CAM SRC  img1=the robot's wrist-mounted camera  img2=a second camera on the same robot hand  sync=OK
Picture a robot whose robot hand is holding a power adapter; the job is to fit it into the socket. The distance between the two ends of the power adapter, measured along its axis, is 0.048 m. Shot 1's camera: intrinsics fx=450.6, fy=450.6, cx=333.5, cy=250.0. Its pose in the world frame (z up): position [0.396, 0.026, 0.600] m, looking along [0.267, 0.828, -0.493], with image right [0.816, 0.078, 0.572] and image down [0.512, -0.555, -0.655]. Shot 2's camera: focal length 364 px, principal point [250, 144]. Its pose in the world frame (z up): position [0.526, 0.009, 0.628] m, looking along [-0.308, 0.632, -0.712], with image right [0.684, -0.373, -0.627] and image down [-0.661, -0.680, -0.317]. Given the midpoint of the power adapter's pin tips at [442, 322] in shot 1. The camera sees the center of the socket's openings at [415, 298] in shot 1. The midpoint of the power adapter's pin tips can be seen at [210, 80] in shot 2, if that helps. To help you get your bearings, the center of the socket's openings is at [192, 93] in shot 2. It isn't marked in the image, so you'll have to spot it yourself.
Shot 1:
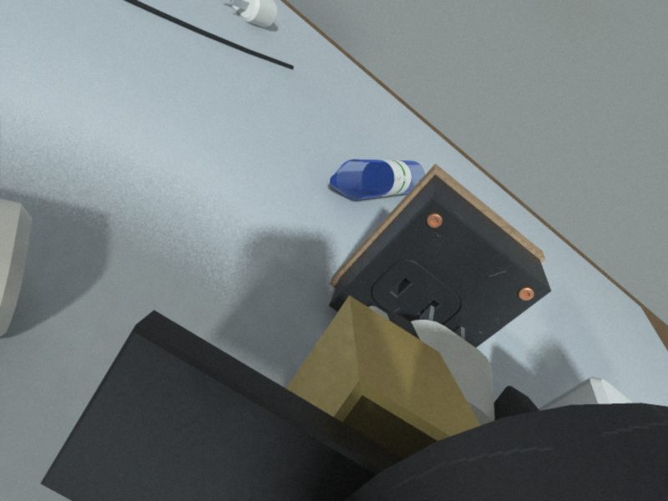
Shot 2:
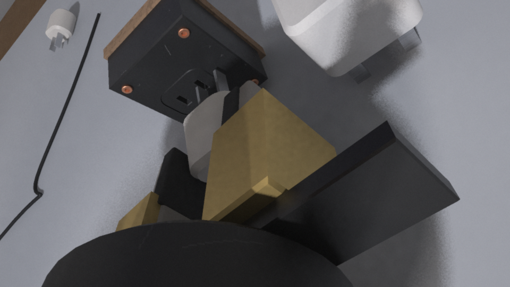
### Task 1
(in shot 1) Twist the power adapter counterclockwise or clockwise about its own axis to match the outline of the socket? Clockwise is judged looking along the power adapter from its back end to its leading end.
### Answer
Clockwise

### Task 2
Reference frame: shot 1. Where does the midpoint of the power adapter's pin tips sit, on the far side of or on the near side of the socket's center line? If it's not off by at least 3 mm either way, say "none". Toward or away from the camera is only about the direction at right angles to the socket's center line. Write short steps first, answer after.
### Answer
Shot 1: leading end at [442, 322], socket at [415, 298]
Shot 2: leading end at [210, 80], socket at [192, 93]
Let g be the gap along the axis, d the offset away from shot 1's camera, and s the offset to the right in shot 1
s ≈ 9.6 mm
In shot 1 it looks 6.7 mm out along the axis: 0.55 g + 0.83 d - 0.05 s = 6.7
In shot 2 it looks 9.2 mm across the axis (right is positive): 0.97 d + 0.22 s = 9.2
Solving: g = 2.0 mm, d = 7.3 mm
Answer: Far side

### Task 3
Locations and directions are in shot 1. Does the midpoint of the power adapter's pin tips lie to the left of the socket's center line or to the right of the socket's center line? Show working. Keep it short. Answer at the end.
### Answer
Leading end at [442, 322], socket at [415, 298]
Gap along the axis ≈ 2.1 mm
Pushed straight in, it lands at [442, 318]
Its miss has a component of 28.3 px right
Scale that way ≈ 2.95 px/mm
Offset = 28.3 / 2.95 = 9.6 mm
Answer: Right

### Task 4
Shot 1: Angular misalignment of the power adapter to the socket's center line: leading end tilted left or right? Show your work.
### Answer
Leading end at [442, 322]
10 mm back along its center line: [440, 339]
If it were straight, that would be at [441, 340]
The difference has a component of 1.3 px left
At about 3.17 px/mm, that's 1.3 / 3.17 = 0.4 mm
Its back end leans asin(0.4 / 10) = 2° that way, so its leading end points right
Answer: Right

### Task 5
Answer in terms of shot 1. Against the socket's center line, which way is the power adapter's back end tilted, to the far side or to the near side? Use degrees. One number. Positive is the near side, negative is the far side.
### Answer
2

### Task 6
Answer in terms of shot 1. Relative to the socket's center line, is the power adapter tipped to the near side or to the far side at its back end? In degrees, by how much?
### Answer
Near side, 2°

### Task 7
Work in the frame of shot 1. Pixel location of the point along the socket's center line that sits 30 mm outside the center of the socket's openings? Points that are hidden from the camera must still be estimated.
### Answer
[408, 355]

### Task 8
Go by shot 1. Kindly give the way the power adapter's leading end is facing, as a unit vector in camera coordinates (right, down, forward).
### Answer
[0.26, -0.42, 0.87]

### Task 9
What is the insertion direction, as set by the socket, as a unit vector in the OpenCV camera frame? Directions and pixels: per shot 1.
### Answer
[0.22, -0.45, 0.86]

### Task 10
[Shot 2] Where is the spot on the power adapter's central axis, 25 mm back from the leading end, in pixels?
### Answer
[218, 122]

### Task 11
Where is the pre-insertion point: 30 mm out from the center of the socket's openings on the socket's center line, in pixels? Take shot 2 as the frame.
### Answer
[203, 141]

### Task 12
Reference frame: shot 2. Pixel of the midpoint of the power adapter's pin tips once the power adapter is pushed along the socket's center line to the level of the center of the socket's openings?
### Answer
[209, 77]

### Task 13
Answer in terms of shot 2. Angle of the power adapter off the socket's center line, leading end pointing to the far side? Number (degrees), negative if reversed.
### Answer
-2

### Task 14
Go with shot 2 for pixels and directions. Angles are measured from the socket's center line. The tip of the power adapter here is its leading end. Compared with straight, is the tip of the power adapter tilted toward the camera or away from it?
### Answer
The tip is tilted 2° toward the camera.
